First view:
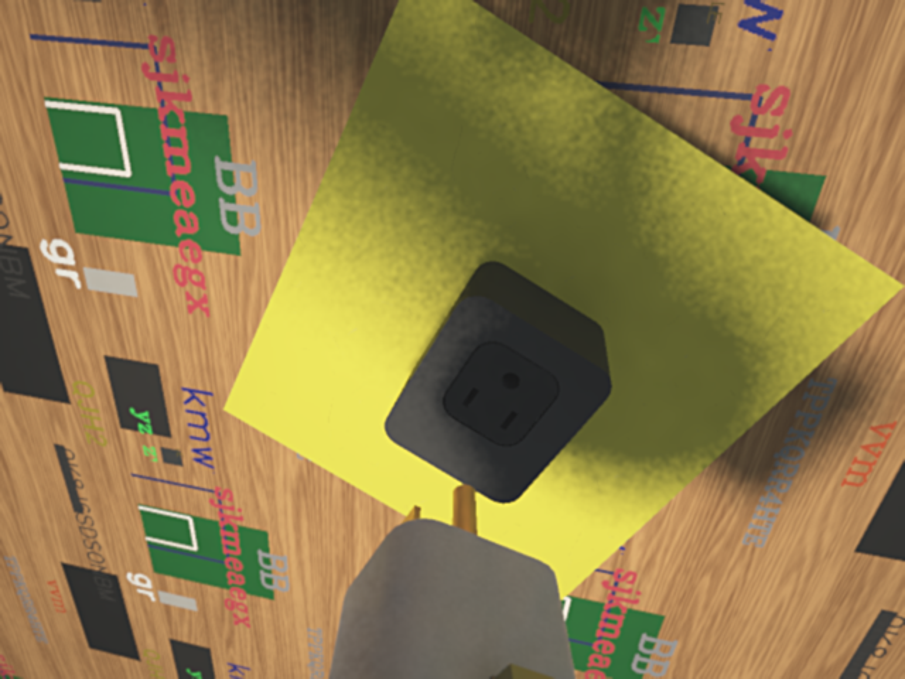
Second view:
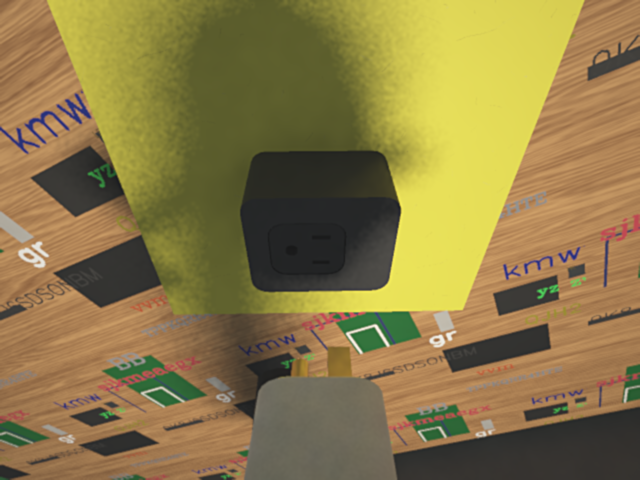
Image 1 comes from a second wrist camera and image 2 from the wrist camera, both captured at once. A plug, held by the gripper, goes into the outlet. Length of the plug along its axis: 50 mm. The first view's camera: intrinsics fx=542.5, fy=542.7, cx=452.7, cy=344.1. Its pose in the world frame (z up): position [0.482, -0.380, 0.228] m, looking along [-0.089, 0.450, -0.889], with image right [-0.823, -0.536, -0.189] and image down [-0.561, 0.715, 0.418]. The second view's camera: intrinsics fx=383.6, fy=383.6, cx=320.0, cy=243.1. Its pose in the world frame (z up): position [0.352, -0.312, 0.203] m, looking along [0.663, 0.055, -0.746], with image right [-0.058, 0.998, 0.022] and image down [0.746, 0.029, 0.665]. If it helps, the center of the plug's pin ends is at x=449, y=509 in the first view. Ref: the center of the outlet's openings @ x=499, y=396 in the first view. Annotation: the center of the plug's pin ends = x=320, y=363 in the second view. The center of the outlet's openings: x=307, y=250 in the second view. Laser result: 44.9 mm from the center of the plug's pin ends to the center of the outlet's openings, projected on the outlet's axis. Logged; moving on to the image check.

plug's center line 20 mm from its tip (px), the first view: x=449, y=596
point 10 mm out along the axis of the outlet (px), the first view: x=494, y=415
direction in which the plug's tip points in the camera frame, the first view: [0.00, -0.50, 0.87]
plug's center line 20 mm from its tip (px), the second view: x=320, y=424
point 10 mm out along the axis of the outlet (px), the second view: x=307, y=269
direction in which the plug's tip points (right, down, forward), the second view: [0.00, -0.50, 0.87]
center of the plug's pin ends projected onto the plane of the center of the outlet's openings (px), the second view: x=317, y=257
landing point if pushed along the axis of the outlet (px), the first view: x=480, y=399
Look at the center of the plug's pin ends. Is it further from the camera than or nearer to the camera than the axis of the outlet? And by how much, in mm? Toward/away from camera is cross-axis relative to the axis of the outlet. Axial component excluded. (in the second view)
4 mm further
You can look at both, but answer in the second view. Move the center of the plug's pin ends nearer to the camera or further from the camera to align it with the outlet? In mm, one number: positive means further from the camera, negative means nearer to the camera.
-4
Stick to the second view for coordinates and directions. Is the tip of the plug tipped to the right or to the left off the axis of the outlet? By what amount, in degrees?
1 deg right
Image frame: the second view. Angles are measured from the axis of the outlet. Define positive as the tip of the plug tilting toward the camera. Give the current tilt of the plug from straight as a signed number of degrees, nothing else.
-12
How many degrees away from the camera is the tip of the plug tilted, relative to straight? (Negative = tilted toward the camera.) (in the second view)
12°
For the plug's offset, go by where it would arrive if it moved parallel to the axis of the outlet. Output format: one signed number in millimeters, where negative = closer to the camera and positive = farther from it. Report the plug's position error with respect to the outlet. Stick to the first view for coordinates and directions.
2
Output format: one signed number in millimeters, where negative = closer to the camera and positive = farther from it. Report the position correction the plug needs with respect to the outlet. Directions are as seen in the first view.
-2
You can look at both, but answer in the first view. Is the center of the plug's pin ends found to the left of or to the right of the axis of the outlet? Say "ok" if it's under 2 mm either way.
left
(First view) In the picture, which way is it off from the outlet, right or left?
left
